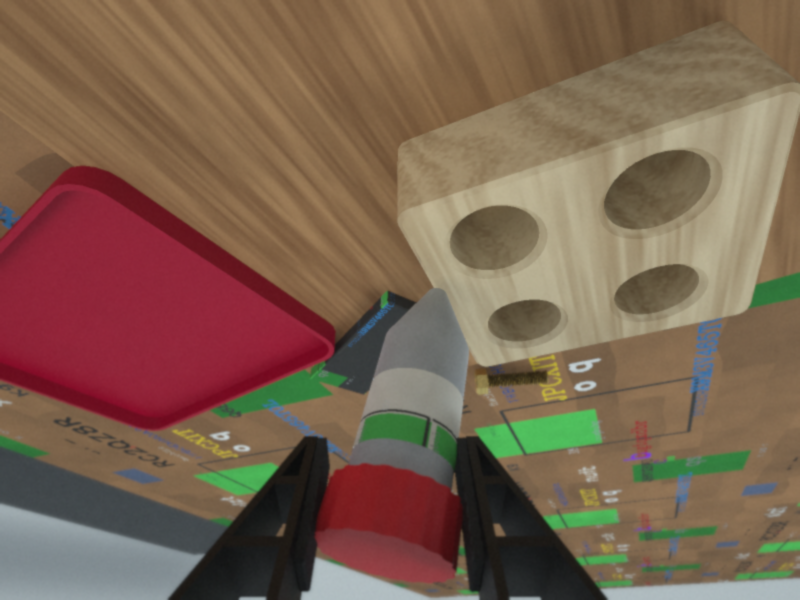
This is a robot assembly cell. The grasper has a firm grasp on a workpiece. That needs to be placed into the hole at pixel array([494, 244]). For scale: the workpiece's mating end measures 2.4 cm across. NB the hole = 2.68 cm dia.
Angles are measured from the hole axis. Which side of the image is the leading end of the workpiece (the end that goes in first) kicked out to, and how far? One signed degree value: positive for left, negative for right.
-10°

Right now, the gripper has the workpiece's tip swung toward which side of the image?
Right

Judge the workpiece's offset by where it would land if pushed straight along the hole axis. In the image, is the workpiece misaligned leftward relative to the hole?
Yes

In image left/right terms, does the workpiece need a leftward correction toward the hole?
No

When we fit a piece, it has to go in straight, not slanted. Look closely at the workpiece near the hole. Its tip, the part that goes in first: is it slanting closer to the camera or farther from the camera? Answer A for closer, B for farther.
B

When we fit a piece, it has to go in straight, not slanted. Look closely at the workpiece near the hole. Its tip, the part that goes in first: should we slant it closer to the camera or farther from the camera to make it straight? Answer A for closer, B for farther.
A

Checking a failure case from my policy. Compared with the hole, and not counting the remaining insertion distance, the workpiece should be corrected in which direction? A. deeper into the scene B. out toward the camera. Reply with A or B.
B

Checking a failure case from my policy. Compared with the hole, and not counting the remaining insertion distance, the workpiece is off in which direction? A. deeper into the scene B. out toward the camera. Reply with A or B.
A

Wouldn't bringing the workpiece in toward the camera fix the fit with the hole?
Yes
